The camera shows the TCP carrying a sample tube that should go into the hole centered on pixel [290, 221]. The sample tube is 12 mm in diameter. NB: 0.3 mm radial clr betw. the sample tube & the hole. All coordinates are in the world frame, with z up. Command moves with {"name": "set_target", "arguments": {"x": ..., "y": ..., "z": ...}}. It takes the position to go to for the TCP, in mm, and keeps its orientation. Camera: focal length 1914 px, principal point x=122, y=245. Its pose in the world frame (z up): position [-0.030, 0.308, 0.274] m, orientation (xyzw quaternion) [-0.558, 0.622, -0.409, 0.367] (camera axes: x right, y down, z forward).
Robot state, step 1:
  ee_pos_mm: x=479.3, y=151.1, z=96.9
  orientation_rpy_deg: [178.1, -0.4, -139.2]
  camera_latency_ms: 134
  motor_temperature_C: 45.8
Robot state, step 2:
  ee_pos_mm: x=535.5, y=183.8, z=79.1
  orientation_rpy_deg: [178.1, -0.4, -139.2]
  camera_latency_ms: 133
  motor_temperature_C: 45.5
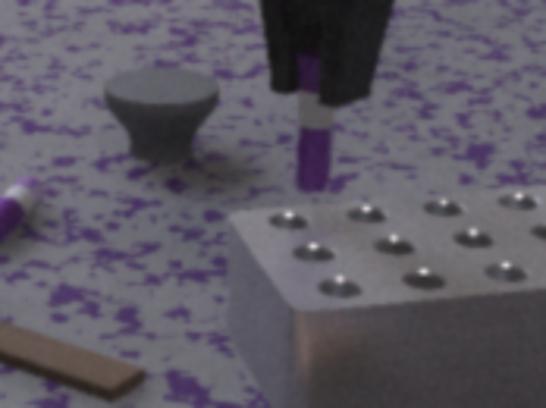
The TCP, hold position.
{"name": "set_target", "arguments": {"x": 535.5, "y": 183.8, "z": 79.1}}
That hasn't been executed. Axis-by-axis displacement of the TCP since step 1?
x=56.2, y=32.7, z=-17.8
